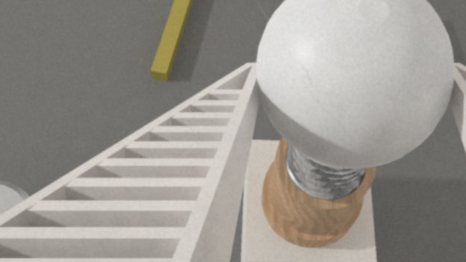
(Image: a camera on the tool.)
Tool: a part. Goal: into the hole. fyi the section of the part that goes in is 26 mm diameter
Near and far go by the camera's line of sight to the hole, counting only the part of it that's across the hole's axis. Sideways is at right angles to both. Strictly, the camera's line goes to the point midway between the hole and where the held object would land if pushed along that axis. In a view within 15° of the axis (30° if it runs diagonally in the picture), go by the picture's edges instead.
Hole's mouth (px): (326, 160)
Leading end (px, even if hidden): (325, 163)
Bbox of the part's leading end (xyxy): [288, 130, 361, 197]
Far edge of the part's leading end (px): (337, 133)
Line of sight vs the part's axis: 25°
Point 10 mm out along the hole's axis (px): (331, 147)
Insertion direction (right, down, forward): [-0.17, 0.52, 0.84]
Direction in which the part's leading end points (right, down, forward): [-0.13, 0.52, 0.84]
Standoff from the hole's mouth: 2.2 mm
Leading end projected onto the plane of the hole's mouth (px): (324, 165)

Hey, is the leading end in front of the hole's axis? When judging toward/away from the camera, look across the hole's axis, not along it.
Yes
